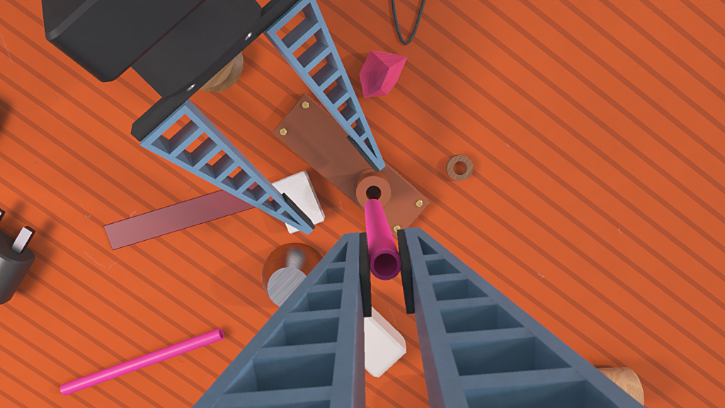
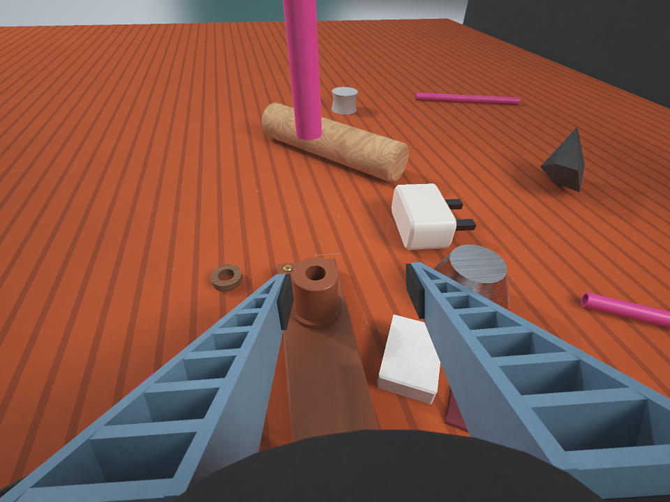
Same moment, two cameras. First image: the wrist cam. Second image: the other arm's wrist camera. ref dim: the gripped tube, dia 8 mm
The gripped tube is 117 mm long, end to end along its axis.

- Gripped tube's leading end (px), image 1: [373, 207]
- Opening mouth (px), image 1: [373, 193]
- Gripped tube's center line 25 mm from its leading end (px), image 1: [374, 214]
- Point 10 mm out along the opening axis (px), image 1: [373, 195]
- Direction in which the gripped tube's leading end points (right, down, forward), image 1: [-0.01, -0.11, 0.99]
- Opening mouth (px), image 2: [315, 272]
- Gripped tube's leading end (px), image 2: [309, 134]
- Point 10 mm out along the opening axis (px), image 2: [315, 256]
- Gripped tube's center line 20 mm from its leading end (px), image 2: [304, 64]
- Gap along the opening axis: 64.4 mm
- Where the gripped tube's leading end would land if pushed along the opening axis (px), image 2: [312, 276]
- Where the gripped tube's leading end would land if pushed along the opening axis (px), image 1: [372, 188]

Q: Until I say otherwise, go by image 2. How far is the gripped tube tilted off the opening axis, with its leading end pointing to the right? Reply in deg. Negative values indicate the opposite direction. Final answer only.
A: +3

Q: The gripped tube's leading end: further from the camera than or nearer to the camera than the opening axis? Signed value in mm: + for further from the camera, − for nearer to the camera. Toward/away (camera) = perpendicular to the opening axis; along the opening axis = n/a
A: -2.2

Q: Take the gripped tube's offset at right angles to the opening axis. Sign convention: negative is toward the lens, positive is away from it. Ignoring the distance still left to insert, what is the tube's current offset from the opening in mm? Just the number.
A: -2.2

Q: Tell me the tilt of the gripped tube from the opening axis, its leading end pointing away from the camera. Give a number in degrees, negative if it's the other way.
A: +1

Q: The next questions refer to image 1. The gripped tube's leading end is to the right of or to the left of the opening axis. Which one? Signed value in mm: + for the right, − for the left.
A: -0.5

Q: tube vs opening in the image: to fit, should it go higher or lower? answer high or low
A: low

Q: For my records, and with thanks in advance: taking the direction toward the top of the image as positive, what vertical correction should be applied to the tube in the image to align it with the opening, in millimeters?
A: -2.6 mm
